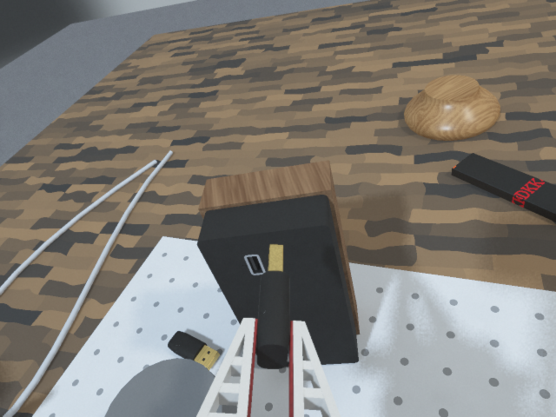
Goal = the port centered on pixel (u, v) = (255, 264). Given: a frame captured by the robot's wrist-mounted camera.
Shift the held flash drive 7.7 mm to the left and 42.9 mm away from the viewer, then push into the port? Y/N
No. Turn the held flash drive 17° anticlockwise, as seen from its rear end. Then make that move, and guide it straight in.
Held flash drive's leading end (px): (275, 256)
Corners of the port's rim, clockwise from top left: (246, 257), (256, 255), (263, 272), (253, 273)
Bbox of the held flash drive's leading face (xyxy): [268, 243, 283, 268]
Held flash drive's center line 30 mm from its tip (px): (273, 335)
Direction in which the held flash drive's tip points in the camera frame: [0.02, -0.65, 0.76]
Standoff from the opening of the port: 29.8 mm
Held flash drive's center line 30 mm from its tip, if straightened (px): (269, 336)
